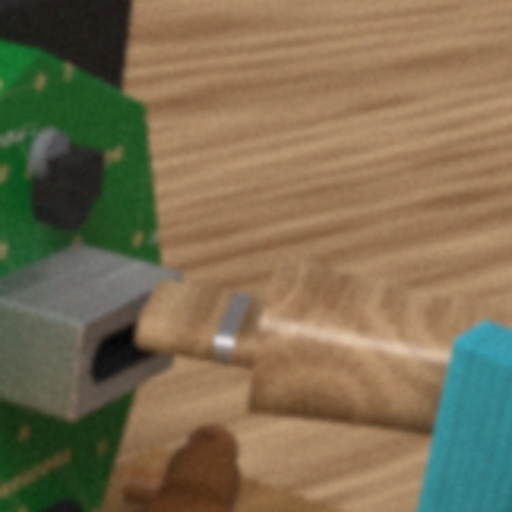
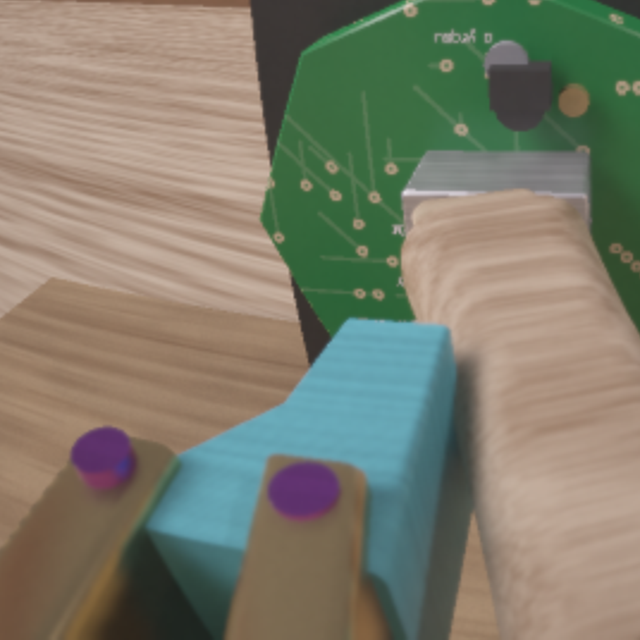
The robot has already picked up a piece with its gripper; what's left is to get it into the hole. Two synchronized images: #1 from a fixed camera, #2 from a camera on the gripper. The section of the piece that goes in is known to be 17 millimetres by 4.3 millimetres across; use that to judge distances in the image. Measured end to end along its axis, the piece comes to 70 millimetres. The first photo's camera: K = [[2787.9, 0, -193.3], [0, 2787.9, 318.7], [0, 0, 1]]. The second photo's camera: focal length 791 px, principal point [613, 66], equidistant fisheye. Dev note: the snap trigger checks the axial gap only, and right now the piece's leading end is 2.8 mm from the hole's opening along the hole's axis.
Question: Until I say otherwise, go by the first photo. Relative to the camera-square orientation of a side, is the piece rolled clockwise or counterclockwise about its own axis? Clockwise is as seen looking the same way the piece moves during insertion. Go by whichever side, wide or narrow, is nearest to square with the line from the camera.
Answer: Counterclockwise
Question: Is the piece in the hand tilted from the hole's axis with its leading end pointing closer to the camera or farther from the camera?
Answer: Closer
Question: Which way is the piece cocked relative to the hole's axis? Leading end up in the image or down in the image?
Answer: Down
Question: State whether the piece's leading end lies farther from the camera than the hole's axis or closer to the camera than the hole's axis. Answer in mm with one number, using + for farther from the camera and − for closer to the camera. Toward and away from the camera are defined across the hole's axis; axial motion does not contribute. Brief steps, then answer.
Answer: The first photo: leading end at [148, 312], hole at [130, 346]
The second photo: leading end at [475, 208], hole at [495, 235]
Let g be the gap along the axis, d the offset away from the first photo's camera, and s the offset downward in the first photo
s ≈ -4.5 mm
In the first photo it looks 0.9 mm out along the axis: 0.9 g + 0.43 d = 0.9
In the second photo it looks -3.5 mm across the axis (right is positive): 1.0 d - 0.07 s = -3.5
Solving: g = 2.8 mm, d = -3.8 mm
Final answer: -3.8
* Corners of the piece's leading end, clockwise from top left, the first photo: [161, 275], [157, 307], [134, 350], [138, 317]
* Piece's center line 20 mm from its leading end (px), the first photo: [317, 343]
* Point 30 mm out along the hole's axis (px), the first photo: [359, 413]
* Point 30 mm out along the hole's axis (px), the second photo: [456, 369]
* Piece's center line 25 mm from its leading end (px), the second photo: [518, 313]
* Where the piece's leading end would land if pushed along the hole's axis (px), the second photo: [478, 199]
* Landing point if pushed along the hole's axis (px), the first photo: [127, 306]
